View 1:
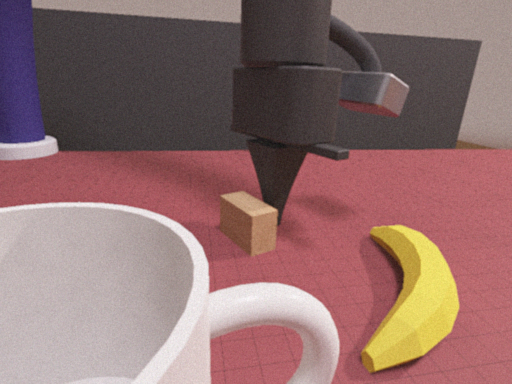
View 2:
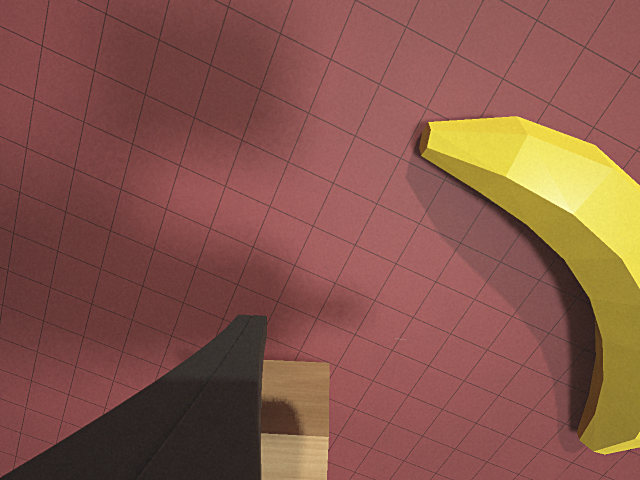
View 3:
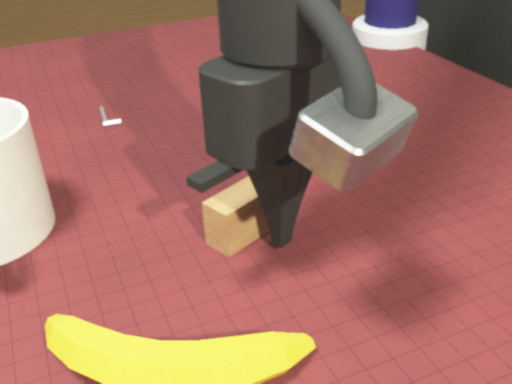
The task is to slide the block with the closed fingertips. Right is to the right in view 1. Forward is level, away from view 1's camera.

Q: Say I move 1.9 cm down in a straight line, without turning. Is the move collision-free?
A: No
